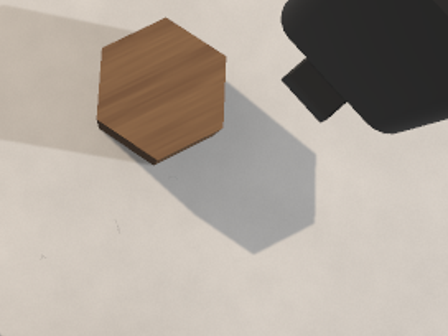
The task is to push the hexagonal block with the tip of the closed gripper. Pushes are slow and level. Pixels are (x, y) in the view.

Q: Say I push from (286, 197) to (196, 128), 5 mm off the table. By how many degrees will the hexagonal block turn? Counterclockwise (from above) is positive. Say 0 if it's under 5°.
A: 0
